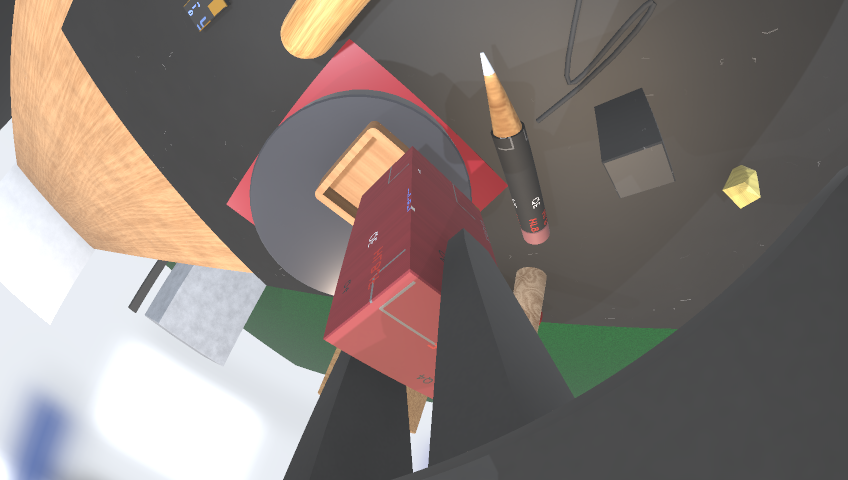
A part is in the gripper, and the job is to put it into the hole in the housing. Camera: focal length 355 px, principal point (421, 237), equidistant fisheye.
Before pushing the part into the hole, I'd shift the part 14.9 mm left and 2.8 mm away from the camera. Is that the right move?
No. Tilt the part's back end 4 deg right and 3 deg toward the camera, pivoting on its tip. Then make that move, and push it straight in.
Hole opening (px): (385, 196)
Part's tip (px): (421, 202)
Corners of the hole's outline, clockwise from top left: (373, 136), (447, 200), (396, 249), (322, 194)
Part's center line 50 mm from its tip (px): (424, 283)
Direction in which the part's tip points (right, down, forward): [-0.02, -0.54, 0.84]
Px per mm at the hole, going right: 2.3
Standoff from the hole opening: 14.7 mm
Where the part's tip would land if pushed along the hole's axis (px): (418, 188)
